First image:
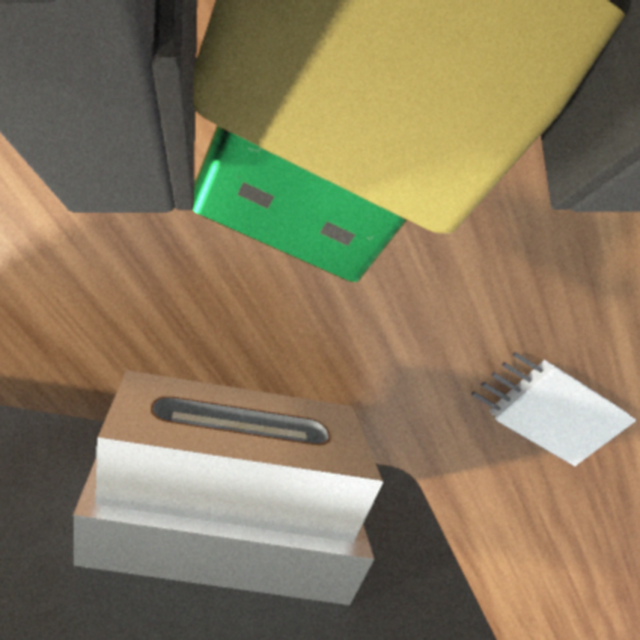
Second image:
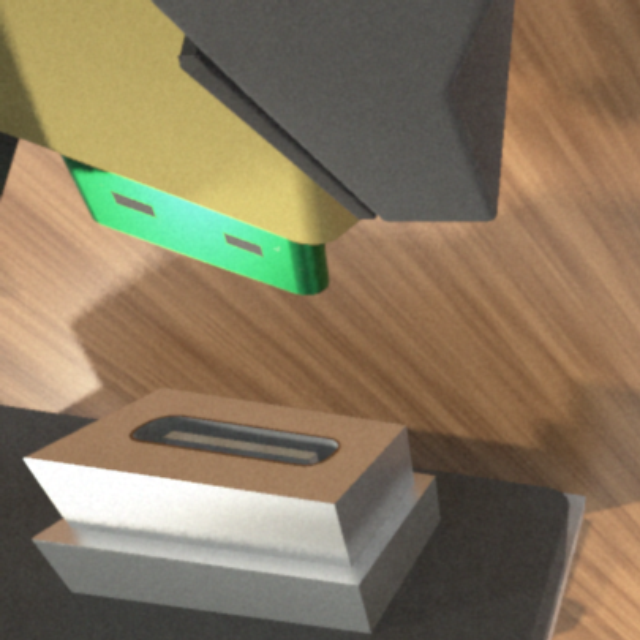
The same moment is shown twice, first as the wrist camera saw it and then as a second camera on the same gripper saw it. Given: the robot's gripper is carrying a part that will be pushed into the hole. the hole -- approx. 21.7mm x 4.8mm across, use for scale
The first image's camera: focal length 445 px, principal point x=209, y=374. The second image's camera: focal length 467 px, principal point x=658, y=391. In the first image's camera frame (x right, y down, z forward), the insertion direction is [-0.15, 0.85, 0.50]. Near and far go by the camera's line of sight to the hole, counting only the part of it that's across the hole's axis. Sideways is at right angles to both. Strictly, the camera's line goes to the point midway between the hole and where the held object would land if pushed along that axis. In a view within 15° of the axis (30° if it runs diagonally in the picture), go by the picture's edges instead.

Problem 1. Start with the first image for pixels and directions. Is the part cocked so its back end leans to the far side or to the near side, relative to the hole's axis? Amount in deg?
near side, 13°
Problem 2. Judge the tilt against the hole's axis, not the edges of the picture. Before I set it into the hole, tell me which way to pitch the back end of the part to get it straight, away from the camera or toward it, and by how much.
Away from the camera by 13°
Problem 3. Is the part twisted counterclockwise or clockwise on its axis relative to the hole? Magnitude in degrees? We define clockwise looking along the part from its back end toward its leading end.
counterclockwise, 1°
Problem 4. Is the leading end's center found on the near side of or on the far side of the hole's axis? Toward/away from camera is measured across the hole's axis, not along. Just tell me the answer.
far side
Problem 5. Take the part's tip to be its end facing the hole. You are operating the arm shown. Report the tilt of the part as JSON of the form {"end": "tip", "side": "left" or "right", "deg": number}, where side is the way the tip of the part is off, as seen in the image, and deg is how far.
{"end": "tip", "side": "left", "deg": 17}
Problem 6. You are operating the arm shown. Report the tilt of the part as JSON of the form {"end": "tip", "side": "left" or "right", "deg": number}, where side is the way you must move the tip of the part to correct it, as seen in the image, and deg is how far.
{"end": "tip", "side": "right", "deg": 17}
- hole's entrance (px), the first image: x=241, y=420
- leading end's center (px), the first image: x=276, y=241
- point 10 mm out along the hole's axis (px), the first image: x=258, y=348
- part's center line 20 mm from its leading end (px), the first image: x=399, y=28
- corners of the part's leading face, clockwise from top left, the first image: x=190, y=193, x=355, y=268, x=360, y=288, x=184, y=209
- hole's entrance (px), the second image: x=238, y=439
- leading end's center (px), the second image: x=218, y=252
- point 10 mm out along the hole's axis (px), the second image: x=210, y=364
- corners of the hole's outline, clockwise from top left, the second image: x=122, y=437, x=164, y=414, x=344, y=441, x=318, y=467
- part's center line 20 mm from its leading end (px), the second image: x=149, y=30
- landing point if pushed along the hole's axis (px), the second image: x=271, y=416
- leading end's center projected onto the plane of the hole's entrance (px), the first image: x=240, y=397
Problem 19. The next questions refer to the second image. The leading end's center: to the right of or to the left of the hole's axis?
right
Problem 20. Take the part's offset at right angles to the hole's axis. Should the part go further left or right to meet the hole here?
left
